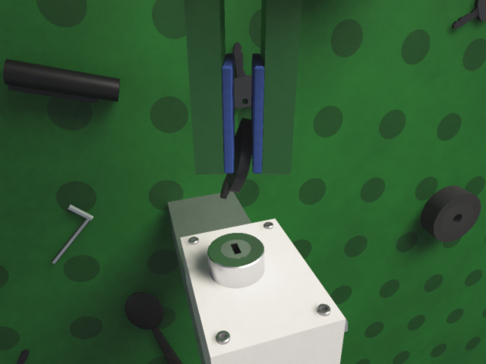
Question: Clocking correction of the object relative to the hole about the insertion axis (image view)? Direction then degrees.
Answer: CCW 17.5 deg
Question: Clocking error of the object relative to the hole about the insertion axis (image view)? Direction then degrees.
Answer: CW 17.5 deg
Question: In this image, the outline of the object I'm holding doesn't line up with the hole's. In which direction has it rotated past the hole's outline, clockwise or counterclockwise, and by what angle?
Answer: Clockwise, 17.5°.
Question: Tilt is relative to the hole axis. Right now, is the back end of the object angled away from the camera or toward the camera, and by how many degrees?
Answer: Toward the camera, 37.8 degrees
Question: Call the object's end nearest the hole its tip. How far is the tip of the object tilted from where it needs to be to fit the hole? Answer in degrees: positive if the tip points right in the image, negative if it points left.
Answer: -11.9°
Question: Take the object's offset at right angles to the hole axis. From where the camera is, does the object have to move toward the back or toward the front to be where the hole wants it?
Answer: front
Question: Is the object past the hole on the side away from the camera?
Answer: Yes
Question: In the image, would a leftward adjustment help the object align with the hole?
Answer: No
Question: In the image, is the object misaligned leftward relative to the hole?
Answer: Yes
